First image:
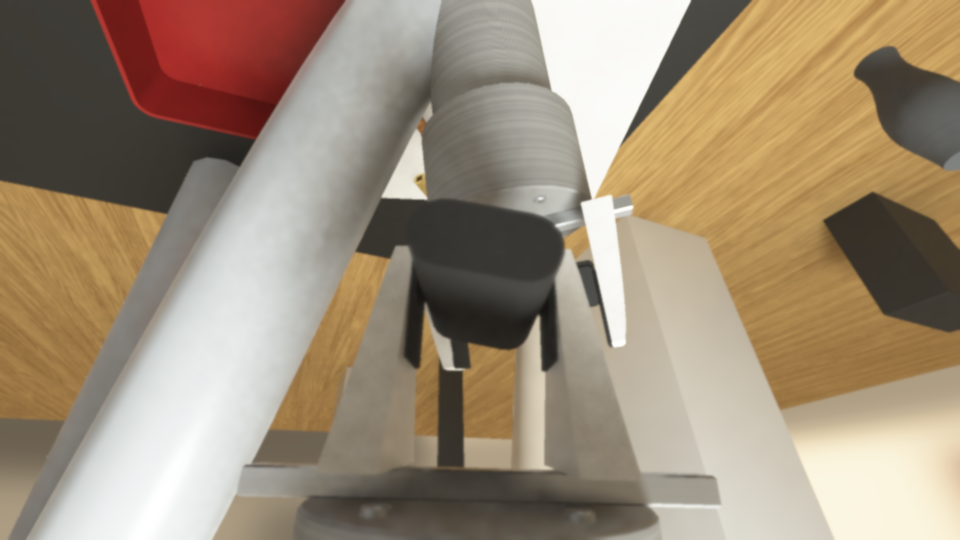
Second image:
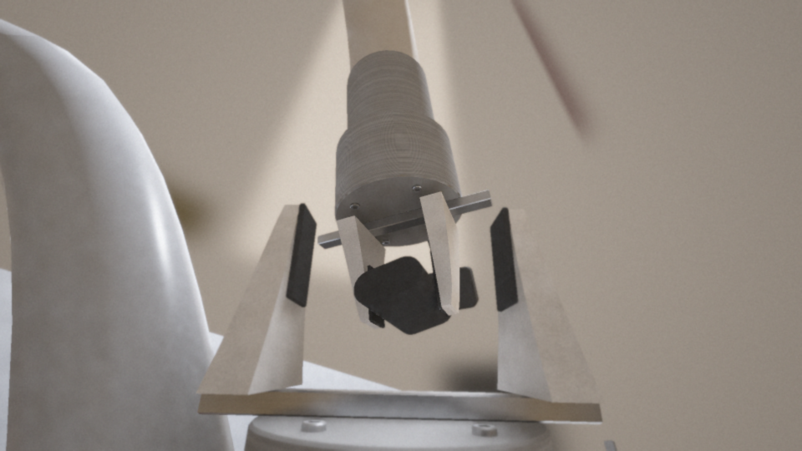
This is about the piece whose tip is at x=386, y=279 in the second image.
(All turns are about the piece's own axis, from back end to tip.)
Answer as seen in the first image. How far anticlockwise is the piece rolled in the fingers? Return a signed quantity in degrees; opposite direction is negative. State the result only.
-10.1
